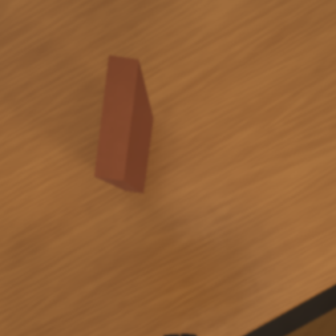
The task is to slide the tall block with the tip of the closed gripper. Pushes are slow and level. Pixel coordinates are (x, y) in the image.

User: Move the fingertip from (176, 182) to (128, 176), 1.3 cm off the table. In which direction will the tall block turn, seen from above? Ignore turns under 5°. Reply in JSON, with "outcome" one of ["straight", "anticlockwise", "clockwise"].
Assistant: {"outcome": "clockwise"}

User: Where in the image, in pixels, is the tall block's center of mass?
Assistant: (130, 141)

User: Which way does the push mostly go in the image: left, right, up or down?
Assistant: left
